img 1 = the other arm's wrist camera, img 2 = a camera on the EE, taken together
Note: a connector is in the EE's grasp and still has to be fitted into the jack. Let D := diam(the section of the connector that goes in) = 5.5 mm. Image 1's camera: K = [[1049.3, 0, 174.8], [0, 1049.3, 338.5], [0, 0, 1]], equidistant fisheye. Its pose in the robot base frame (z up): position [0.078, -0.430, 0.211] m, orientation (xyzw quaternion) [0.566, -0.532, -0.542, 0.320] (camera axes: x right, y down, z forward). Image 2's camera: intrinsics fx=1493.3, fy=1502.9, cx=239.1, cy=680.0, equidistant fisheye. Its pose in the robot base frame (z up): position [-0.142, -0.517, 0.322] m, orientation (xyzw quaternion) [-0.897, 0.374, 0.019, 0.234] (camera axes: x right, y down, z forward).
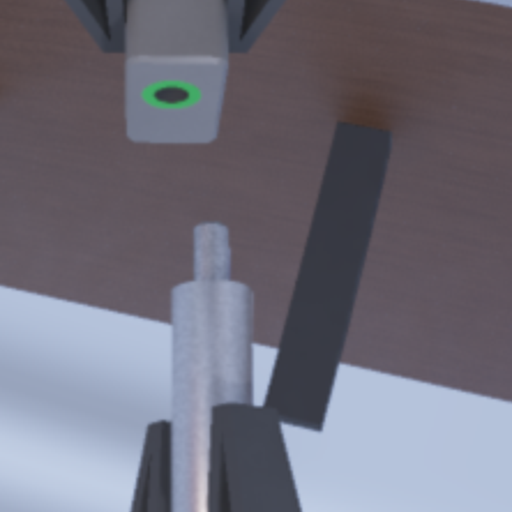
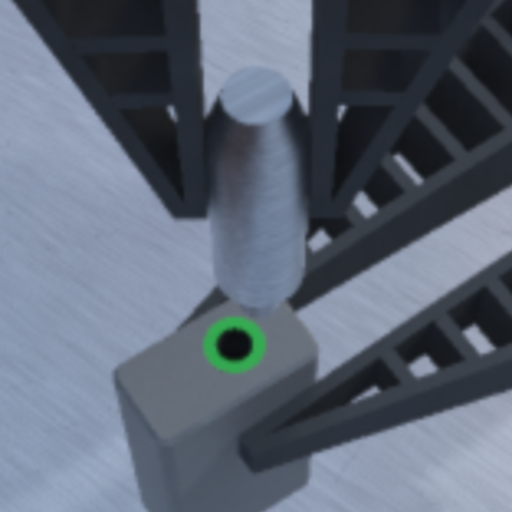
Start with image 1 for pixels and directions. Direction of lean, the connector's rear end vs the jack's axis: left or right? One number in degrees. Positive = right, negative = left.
0.0
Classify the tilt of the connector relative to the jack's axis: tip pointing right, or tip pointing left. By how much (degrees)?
0.0 deg
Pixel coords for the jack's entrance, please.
[171, 94]
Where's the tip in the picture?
[210, 225]
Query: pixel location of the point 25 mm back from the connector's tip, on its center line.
[212, 381]
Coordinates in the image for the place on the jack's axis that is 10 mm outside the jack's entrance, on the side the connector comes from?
[171, 149]
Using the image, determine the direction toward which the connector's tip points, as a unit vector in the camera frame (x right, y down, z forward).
[0.00, -0.97, 0.26]
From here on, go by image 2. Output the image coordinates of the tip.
[259, 303]
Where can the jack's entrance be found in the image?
[234, 344]
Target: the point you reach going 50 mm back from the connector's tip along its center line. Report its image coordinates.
[256, 102]
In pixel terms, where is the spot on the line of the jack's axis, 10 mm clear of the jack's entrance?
[233, 316]
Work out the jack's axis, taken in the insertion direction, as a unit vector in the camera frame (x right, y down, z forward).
[0.02, 0.22, 0.98]
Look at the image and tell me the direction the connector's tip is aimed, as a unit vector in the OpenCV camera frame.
[0.02, 0.22, 0.98]
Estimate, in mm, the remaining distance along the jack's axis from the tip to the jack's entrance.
23 mm
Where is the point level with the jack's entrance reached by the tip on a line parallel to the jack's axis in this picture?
[259, 372]
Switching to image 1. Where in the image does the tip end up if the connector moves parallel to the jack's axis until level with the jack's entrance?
[209, 93]
